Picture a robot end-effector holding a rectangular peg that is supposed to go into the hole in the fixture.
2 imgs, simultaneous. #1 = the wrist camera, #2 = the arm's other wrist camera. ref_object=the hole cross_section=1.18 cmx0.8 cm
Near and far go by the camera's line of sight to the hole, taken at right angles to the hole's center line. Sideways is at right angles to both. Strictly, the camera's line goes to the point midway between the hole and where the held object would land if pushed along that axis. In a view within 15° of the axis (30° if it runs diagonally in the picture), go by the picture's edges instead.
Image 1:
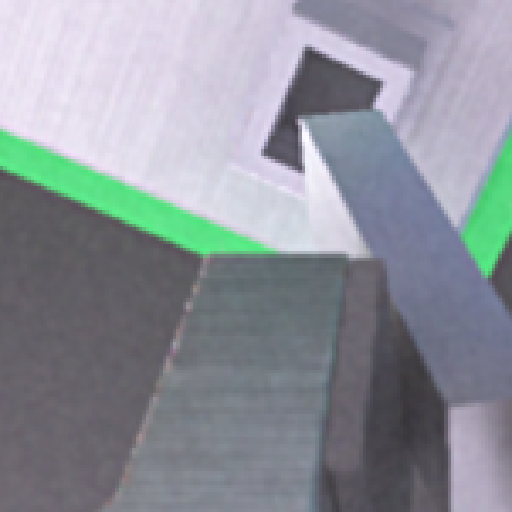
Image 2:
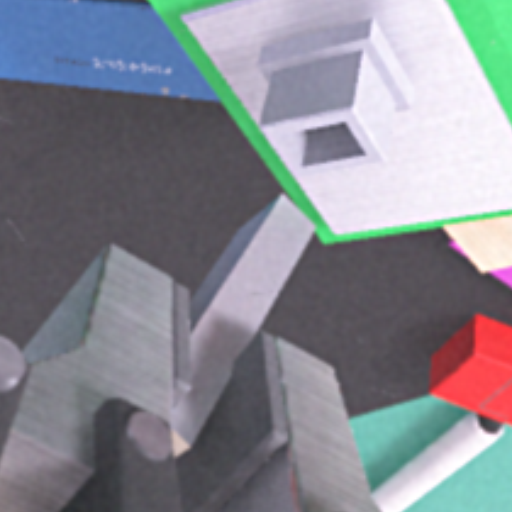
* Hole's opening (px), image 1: (321, 119)
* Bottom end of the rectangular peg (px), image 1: (344, 171)
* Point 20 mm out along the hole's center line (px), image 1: (289, 180)
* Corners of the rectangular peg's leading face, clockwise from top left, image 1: (300, 117), (380, 108), (386, 221), (309, 231)
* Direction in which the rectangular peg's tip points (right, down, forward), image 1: [-0.34, -0.54, 0.77]
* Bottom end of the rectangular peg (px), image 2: (277, 228)
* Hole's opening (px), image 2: (322, 145)
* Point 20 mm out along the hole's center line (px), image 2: (302, 248)
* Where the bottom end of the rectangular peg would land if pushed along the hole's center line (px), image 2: (298, 132)
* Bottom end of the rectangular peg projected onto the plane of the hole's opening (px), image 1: (368, 114)
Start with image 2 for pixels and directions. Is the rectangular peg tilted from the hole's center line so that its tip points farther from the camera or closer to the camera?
Farther
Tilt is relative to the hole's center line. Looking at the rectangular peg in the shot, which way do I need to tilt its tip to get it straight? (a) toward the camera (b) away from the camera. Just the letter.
a
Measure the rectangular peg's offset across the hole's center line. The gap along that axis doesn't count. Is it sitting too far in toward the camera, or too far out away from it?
Too far in toward the camera
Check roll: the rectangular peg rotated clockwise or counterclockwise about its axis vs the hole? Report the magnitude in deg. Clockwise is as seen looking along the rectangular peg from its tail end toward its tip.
Counterclockwise, 26°
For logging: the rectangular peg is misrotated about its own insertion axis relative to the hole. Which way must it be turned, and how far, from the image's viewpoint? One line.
clockwise 26 degrees
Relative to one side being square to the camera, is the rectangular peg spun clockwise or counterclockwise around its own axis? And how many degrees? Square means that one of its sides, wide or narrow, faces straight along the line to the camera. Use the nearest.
Clockwise, 15°
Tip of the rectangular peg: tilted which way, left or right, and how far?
12° to the right
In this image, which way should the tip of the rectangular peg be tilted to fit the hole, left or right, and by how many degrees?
Left, 12 degrees
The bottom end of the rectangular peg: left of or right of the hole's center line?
Left
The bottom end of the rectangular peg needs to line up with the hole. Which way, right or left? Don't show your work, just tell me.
Right
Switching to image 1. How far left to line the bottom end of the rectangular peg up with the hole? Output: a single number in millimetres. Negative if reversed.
4
